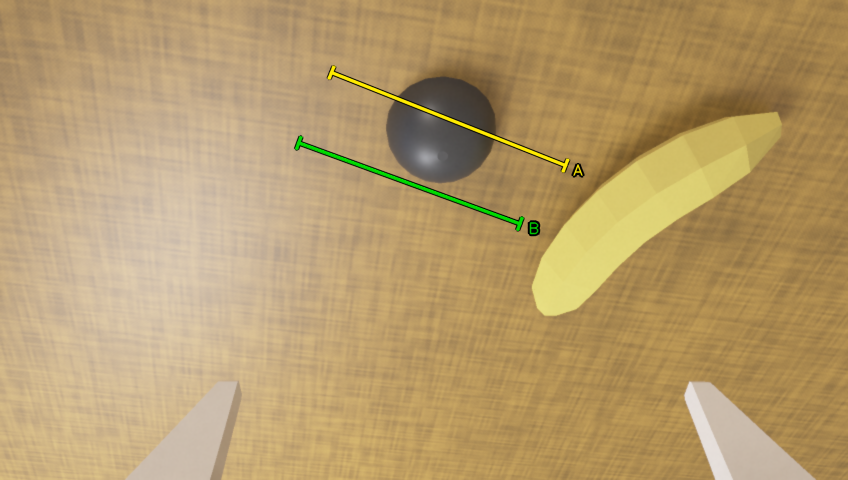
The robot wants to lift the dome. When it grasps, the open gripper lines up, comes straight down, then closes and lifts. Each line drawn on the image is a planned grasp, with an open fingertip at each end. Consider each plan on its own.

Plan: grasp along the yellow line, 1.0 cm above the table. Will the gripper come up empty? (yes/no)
yes

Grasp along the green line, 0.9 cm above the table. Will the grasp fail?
Yes.
